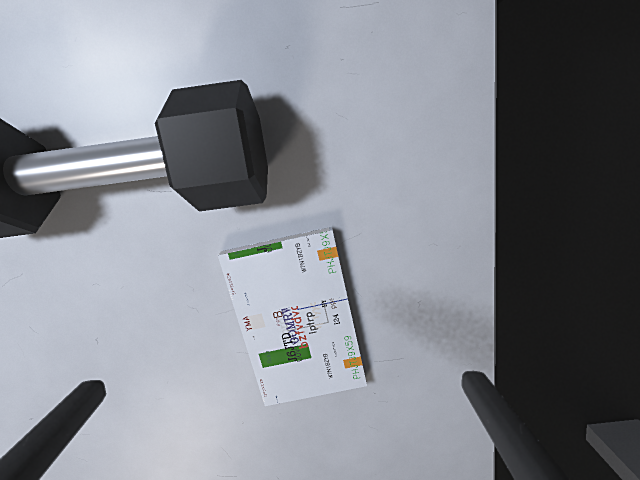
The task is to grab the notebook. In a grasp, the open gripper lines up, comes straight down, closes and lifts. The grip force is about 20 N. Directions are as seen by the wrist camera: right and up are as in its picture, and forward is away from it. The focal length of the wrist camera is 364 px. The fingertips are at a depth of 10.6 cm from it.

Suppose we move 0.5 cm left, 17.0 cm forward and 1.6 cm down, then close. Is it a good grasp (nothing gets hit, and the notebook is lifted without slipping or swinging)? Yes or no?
Yes

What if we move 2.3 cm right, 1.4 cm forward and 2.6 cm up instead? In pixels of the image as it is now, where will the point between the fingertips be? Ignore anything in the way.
[357, 288]

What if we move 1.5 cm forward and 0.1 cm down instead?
[288, 367]
